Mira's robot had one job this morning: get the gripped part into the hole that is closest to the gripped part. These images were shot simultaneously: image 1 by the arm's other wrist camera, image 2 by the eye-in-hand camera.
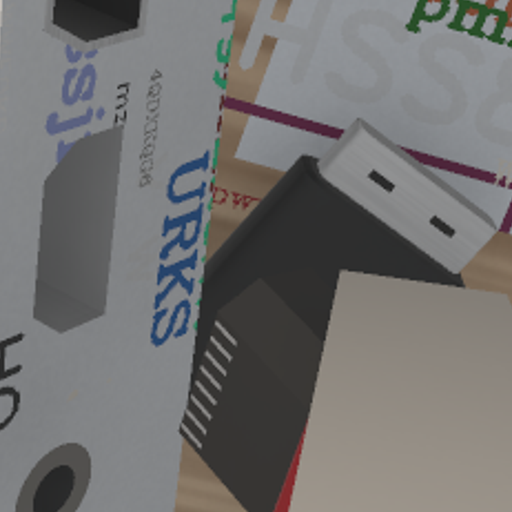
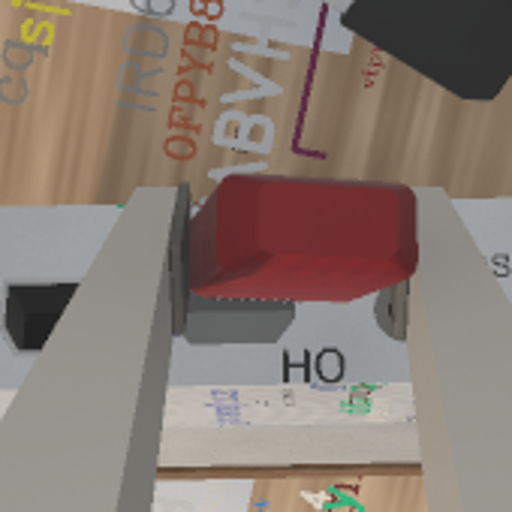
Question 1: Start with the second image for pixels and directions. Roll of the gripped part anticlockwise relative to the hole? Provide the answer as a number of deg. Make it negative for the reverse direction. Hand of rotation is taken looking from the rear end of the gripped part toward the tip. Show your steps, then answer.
Across its tip, its midline runs from [256, 301] to [258, 238]
Matched to the hole, that would run from [256, 301] to [257, 238]
So it's rolled about 1° clockwise
Answer: -1
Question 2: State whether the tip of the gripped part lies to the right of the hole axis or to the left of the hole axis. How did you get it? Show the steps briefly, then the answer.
Tip at [257, 269], hole at [233, 313]
Gap along the axis ≈ 22.9 mm
Pushed straight in, it lands at [259, 311]
Its miss has a component of 27.0 px to the right
Scale that way ≈ 5.37 px/mm
Offset = 27.0 / 5.37 = 5.0 mm
Answer: Right
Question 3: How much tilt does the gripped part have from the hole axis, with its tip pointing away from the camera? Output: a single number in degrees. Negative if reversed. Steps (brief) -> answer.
Tip at [257, 269]
50 mm back along its center line: [322, 224]
If it were straight, that would be at [248, 142]
The difference has a component of 82.6 px nearer to the camera
At about 6.9 px/mm, that's 82.6 / 6.9 = 12.0 mm
Its rear end leans asin(12.0 / 50) = 14° that way, so its tip points further from the camera
Answer: 14
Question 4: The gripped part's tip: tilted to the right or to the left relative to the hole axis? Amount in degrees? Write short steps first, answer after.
Tip at [257, 269]
50 mm back along its center line: [322, 224]
If it were straight, that would be at [248, 142]
The difference has a component of 64.4 px to the right
At about 7.49 px/mm, that's 64.4 / 7.49 = 8.6 mm
Its rear end leans asin(8.6 / 50) = 10° that way, so its tip points to the left
Answer: Left, 10°
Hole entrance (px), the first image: [77, 235]
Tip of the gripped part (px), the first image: [238, 361]
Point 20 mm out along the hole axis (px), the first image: [219, 307]
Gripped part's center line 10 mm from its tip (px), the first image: [295, 423]
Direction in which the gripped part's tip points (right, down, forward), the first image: [-0.60, -0.58, 0.55]
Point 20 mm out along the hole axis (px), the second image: [228, 277]
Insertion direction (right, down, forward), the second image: [0.00, 0.49, 0.87]
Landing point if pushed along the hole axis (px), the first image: [75, 276]
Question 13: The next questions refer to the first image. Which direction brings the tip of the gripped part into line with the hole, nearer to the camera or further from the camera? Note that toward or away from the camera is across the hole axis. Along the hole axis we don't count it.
Nearer
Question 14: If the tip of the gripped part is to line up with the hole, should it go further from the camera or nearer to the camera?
Nearer
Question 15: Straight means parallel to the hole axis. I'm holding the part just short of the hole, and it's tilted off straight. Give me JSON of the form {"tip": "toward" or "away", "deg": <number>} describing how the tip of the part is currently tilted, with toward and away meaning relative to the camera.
{"tip": "away", "deg": 4}
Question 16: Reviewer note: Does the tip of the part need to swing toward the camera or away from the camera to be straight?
The tip needs to swing 4° toward the camera.
